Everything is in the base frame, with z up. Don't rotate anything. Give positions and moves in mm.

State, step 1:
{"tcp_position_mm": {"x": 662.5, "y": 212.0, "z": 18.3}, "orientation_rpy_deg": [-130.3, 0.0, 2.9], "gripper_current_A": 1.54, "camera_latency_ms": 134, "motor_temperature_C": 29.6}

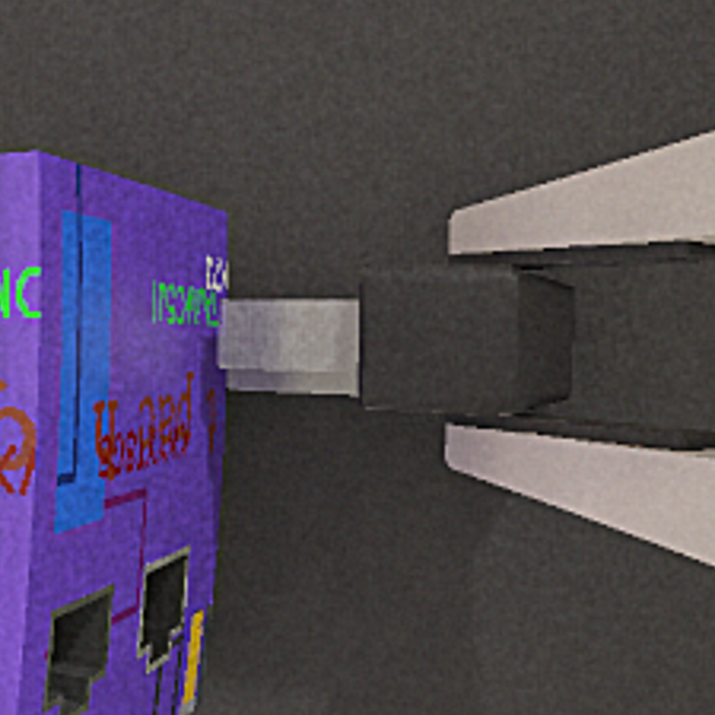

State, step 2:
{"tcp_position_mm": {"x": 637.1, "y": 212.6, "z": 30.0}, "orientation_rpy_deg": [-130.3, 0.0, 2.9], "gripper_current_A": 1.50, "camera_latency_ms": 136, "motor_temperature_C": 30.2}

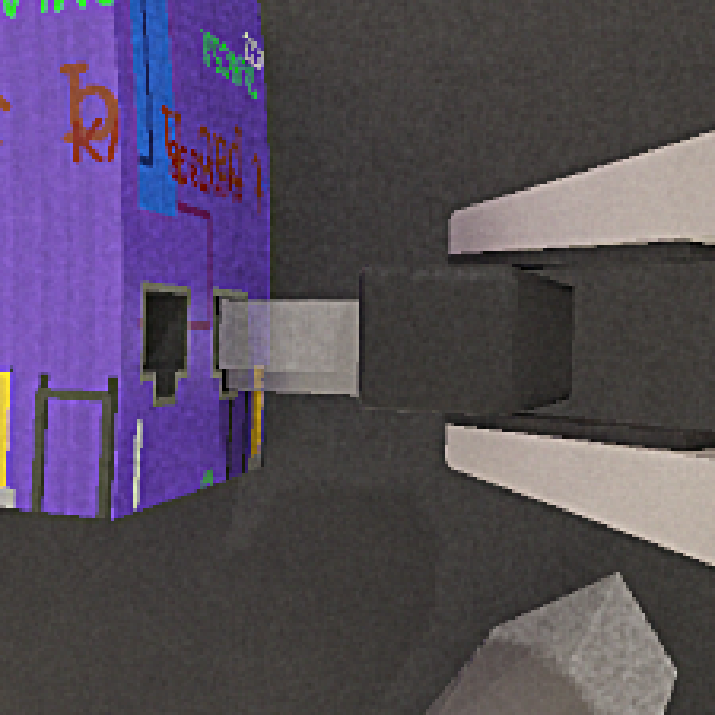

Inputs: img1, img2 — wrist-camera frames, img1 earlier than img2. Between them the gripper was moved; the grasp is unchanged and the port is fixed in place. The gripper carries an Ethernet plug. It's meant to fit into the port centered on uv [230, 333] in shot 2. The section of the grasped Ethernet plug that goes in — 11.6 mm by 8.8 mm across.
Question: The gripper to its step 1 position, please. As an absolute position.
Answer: {"x": 662.5, "y": 212.0, "z": 18.3}

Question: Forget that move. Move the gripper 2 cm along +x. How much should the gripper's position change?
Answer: {"x": 20.0, "y": 0.0, "z": 0.0}
